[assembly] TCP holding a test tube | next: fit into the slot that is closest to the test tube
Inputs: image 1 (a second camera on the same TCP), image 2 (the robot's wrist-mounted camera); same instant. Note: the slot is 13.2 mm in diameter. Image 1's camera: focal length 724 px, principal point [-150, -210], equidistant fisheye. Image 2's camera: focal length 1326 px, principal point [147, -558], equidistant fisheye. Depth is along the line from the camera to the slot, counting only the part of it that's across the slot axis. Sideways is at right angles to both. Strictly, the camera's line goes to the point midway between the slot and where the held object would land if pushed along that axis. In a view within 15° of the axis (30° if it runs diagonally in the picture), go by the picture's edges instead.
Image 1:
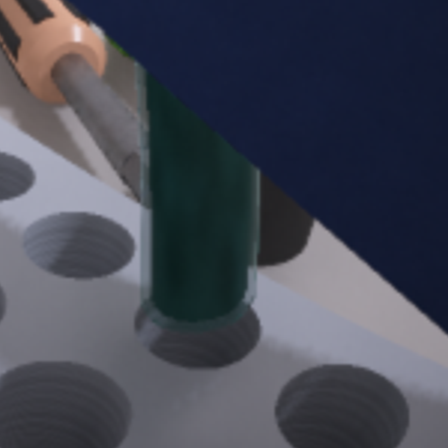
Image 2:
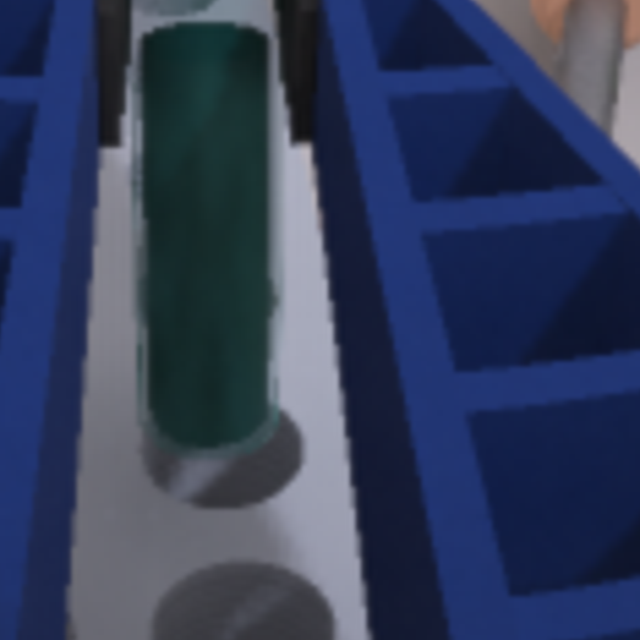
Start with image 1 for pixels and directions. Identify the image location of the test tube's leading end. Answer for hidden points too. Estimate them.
[198, 305]
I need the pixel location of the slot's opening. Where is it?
[198, 324]
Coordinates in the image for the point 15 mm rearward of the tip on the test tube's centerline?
[200, 169]
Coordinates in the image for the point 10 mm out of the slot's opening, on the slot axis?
[222, 249]
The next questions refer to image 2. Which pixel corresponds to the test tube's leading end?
[209, 425]
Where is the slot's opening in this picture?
[222, 448]
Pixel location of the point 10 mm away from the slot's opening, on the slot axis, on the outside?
[225, 374]
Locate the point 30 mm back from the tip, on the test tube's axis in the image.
[205, 101]
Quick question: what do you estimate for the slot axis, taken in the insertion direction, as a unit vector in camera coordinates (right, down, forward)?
[0.01, 0.99, 0.16]
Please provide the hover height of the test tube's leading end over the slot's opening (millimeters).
3.3 mm
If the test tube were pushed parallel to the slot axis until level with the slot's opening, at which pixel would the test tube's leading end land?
[208, 448]
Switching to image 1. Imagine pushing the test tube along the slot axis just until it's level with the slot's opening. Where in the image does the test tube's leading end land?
[190, 329]
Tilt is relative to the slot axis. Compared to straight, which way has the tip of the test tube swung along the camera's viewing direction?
Toward the camera
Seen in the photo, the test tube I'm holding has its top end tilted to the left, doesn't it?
Yes
